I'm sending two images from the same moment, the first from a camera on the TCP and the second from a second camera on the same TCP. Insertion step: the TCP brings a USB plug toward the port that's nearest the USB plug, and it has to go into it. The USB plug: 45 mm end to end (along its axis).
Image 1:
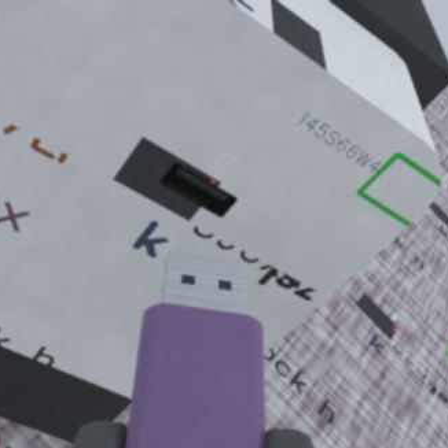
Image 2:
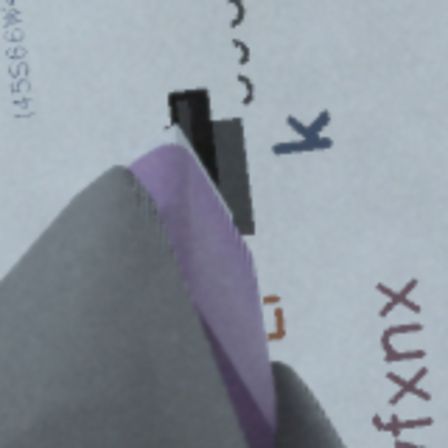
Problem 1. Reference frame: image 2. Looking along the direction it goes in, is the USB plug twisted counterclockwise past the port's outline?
Yes.
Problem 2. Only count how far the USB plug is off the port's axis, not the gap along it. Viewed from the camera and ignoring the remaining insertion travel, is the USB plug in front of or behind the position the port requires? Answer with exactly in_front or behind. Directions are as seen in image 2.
in_front
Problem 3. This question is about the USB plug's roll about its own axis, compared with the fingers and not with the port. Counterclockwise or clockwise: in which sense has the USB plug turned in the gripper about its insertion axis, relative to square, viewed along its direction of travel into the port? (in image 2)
Clockwise
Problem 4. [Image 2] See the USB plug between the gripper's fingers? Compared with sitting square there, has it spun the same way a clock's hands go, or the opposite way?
It has spun the same way as a clock's hands, by 8°.
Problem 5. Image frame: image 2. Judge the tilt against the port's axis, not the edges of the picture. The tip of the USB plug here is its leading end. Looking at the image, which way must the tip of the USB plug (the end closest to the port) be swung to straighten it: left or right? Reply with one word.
right
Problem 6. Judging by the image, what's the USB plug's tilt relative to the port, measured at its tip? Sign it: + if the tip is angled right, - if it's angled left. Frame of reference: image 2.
-2°
